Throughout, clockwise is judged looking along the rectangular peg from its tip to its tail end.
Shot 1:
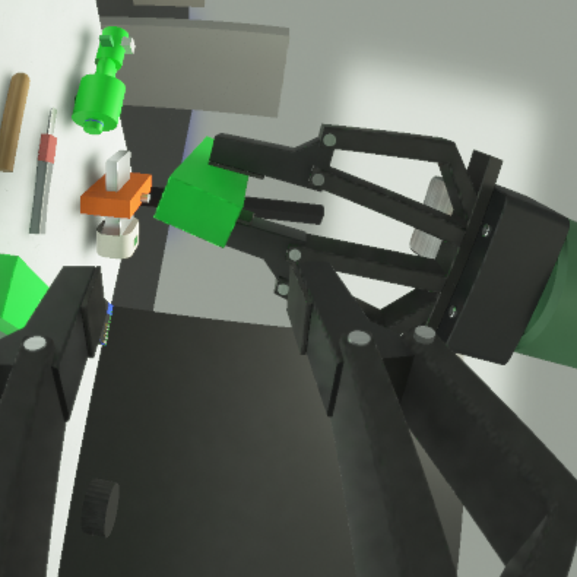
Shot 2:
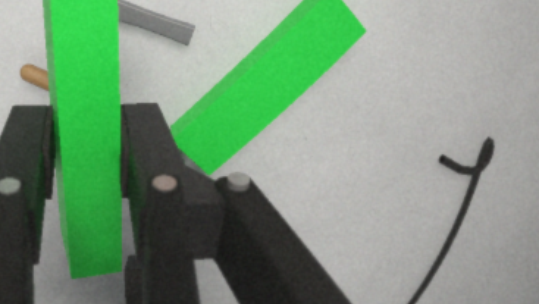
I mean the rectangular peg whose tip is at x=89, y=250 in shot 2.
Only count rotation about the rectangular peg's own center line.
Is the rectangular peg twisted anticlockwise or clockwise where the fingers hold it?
Clockwise
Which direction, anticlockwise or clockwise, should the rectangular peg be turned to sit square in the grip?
Anticlockwise
